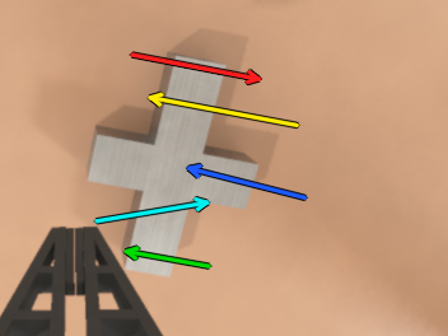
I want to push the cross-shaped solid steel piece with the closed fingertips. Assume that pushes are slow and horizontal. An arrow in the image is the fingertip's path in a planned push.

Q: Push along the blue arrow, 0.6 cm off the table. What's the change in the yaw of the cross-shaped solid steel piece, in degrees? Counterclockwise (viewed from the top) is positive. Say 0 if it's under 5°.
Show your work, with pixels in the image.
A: The push goes from (304, 197) to (189, 168).
In the image, it goes mostly left.
The center of mass is at (168, 166).
The push's line passes through the center of mass.
Pushing left, through the center of mass, slides it with almost no turn.
Answer: 0
